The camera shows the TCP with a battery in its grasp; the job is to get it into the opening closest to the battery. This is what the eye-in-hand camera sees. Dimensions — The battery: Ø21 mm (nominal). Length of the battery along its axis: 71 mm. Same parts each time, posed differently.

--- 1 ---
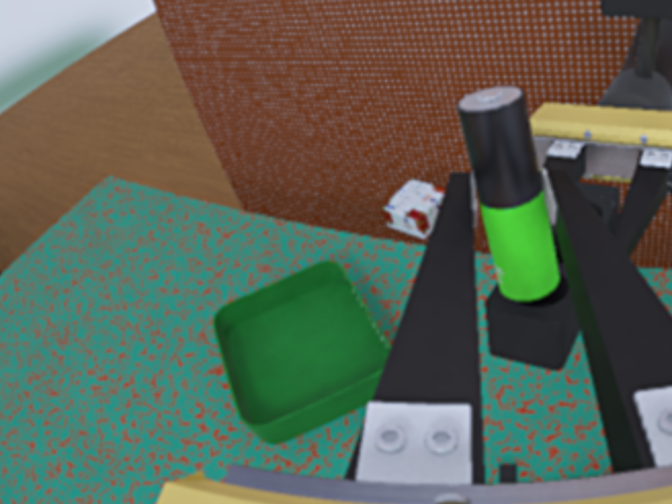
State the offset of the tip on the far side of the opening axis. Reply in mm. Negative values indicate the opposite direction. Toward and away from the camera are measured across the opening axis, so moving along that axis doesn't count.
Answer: -6.5

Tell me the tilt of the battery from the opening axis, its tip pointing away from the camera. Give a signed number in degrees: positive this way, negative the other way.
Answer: -2
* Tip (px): [529, 282]

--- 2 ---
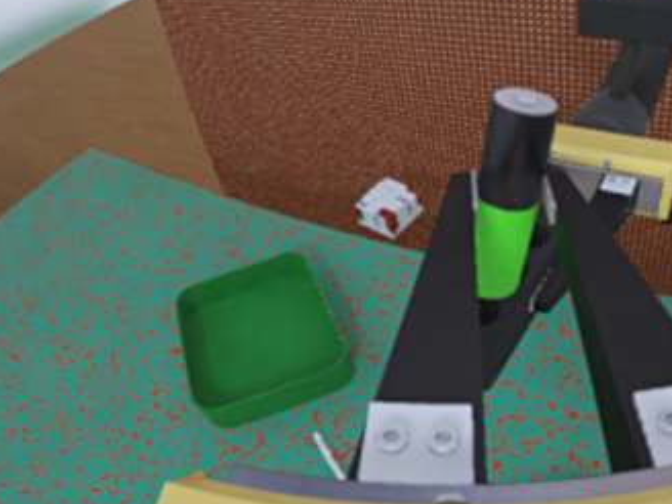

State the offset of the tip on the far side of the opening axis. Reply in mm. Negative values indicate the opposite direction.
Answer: 1.7

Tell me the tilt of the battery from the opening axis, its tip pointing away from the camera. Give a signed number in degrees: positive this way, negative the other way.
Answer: 2
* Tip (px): [488, 279]

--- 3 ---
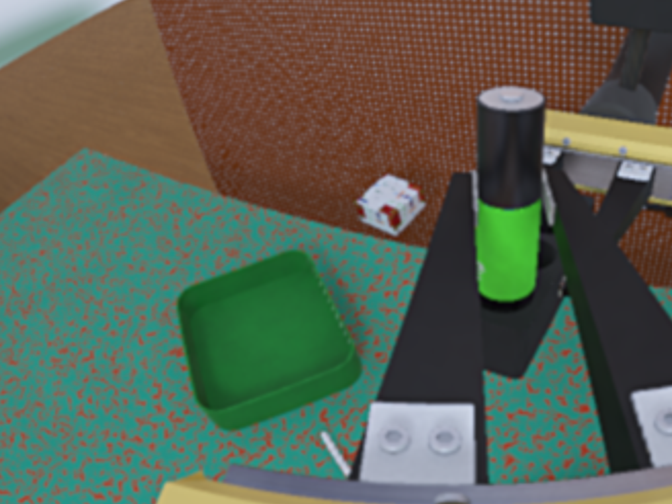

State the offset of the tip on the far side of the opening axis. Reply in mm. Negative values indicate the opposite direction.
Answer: 0.2

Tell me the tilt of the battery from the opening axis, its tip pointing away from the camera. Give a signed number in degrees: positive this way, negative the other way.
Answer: 0
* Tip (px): [505, 282]

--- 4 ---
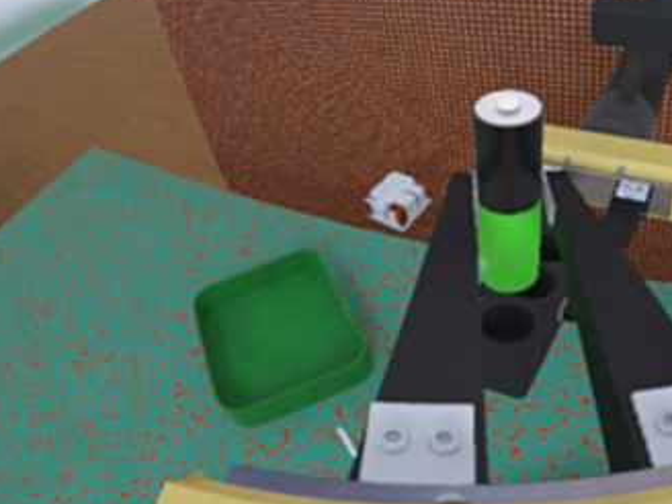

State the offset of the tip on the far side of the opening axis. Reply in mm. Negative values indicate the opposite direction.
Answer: -0.2

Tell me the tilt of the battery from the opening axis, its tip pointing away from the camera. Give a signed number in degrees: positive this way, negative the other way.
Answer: 6
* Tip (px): [509, 271]

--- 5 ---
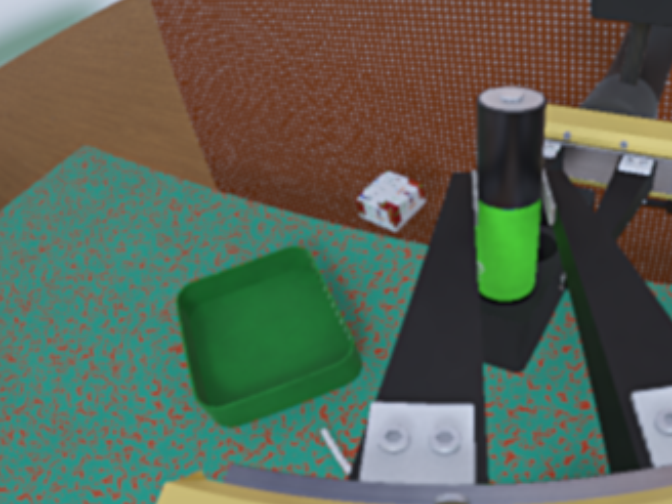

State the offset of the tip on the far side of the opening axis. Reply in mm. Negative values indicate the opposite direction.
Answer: 0.0

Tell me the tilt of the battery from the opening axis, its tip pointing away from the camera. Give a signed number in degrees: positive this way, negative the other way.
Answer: 0
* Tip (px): [504, 281]

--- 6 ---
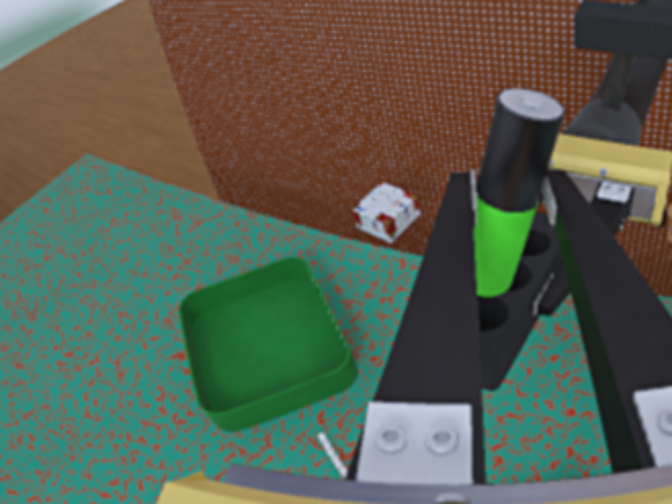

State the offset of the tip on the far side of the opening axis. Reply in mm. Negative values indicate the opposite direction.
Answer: -6.5

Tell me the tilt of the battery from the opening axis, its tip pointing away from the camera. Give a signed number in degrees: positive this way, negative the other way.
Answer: 4
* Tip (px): [482, 275]

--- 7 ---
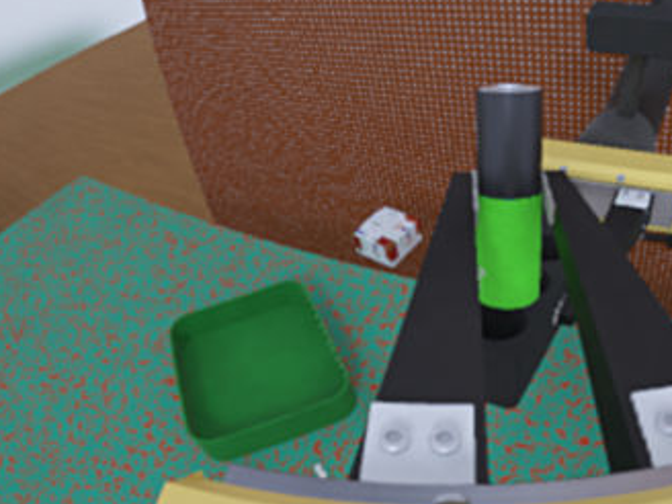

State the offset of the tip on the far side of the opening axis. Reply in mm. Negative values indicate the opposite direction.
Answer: -0.4

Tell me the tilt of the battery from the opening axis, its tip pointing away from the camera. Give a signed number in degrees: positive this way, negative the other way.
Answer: -11
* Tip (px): [507, 294]
